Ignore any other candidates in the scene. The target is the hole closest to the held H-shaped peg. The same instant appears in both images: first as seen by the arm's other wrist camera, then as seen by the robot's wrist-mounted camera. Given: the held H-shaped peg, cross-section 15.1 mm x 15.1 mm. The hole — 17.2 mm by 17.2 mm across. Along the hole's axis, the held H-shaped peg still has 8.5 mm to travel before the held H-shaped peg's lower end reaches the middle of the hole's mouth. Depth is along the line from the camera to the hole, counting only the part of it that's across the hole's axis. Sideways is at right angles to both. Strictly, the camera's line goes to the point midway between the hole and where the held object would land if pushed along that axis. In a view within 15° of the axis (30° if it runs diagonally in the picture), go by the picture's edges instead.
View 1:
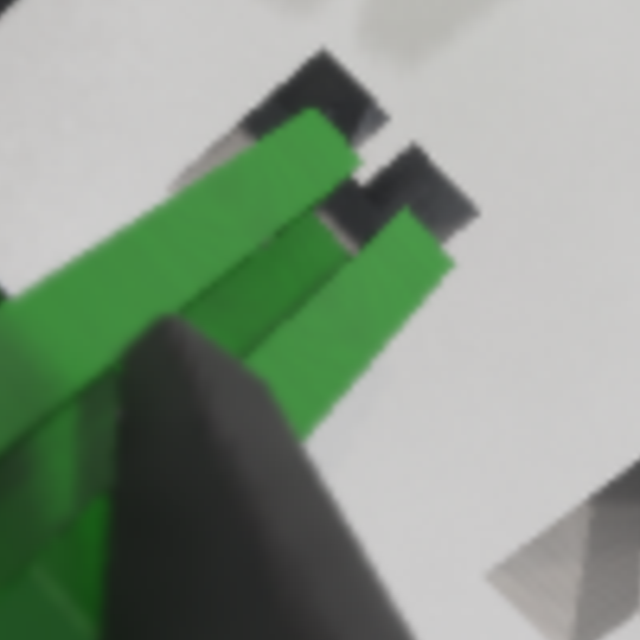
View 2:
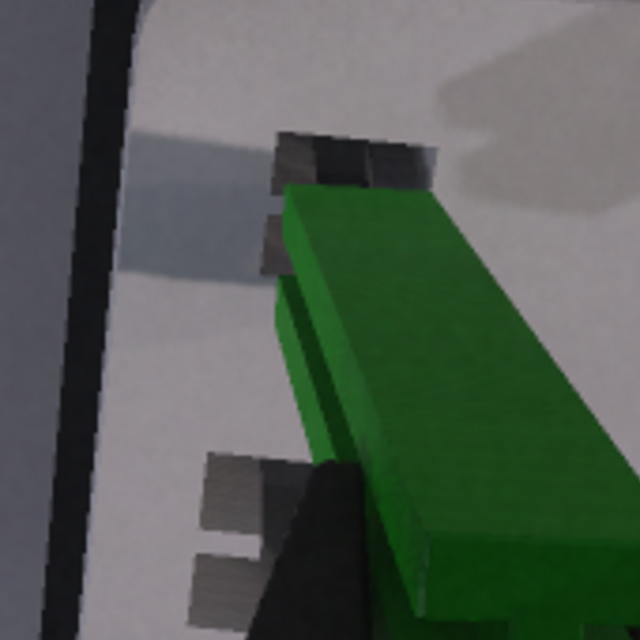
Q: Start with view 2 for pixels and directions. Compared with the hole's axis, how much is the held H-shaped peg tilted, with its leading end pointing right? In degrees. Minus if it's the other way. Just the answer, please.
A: -6
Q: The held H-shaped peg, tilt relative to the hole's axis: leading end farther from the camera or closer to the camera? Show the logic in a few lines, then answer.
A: If it were straight, the held H-shaped peg would be seen about 26° from end-on
It's seen about 19° from end-on
Its tail end leans 26 - 19 = 7° closer to the camera, so its leading end points farther from the camera
Answer: farther
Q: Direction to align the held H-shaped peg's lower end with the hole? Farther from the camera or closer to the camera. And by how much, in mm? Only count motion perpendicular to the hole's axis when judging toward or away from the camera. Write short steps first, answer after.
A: View 2: leading end at x=351, y=257, hole at x=347, y=212
View 1: leading end at x=312, y=251, hole at x=321, y=200
Let g be the gap along the axis, d the offset away from view 2's camera, and s the offset to the right in view 2
s ≈ -0.3 mm
In view 2 it looks 4.6 mm out along the axis: 0.42 g + 0.91 d = 4.6
In view 1 it looks 1.1 mm across the axis (right is positive): 0.99 d + 0.1 s = 1.1
Solving: g = 8.5 mm, d = 1.1 mm
Answer: 1.1 mm closer
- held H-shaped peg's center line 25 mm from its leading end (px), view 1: x=216, y=335
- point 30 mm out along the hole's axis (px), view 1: x=240, y=360
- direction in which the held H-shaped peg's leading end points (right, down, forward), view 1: [0.28, -0.29, 0.92]
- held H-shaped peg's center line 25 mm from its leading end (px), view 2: x=392, y=342
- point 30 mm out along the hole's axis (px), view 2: x=368, y=350
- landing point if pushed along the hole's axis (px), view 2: x=346, y=222
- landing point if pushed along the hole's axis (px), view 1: x=331, y=211
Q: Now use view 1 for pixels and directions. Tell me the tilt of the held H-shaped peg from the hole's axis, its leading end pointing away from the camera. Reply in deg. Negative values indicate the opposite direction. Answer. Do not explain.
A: 6
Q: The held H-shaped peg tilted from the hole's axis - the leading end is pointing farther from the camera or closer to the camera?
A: farther
